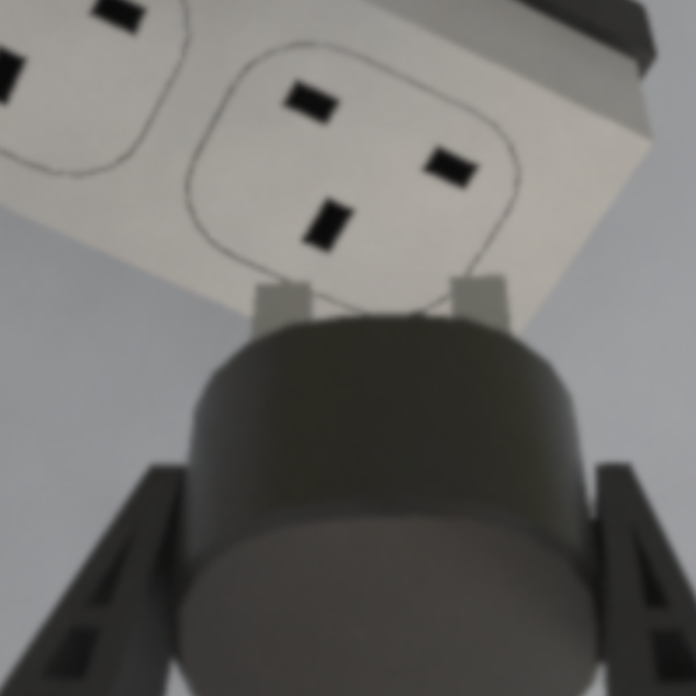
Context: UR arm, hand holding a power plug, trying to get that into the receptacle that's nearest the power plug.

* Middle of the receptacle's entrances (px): (351, 186)
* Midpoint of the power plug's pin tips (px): (384, 355)
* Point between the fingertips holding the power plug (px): (390, 503)
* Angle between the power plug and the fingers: 7.8°
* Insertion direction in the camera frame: [-0.03, -0.50, 0.86]
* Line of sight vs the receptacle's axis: 31.3°
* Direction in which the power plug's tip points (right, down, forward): [-0.06, -0.53, 0.85]
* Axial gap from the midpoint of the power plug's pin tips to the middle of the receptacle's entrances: 4.6 cm
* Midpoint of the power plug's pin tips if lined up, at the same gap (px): (332, 386)
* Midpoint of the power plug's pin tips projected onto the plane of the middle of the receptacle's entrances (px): (395, 158)

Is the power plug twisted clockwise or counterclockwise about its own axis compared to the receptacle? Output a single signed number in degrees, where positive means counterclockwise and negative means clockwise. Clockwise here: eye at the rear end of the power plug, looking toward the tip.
29.6

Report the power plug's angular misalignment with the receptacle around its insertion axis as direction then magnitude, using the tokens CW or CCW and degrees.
CCW 29.6

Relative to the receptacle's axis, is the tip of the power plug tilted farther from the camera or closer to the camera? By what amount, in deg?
1.6° closer

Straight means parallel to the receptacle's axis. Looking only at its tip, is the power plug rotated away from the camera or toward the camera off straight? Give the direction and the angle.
Toward the camera, 1.6°

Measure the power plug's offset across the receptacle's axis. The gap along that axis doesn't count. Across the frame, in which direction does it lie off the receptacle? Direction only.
right

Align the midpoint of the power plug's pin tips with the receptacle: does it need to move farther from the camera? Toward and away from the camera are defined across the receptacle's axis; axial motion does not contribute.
Yes

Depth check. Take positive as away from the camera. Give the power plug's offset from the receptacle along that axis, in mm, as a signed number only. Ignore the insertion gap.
-5

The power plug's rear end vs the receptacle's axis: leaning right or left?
Right

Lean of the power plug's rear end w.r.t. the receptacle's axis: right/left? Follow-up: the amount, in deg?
2.2° right
